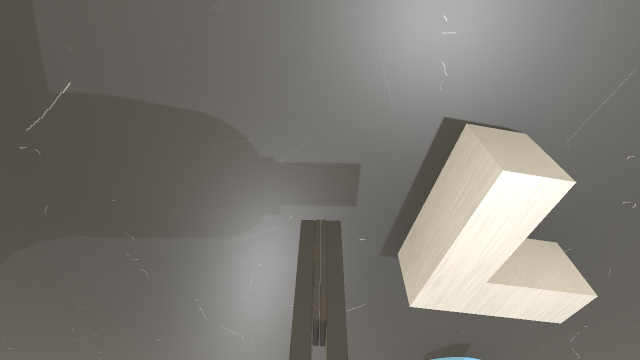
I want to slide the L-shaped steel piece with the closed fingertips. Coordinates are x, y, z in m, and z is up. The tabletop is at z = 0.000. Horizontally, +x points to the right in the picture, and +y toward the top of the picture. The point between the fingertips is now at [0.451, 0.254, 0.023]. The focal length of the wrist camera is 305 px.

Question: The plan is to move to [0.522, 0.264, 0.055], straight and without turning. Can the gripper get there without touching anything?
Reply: Yes.
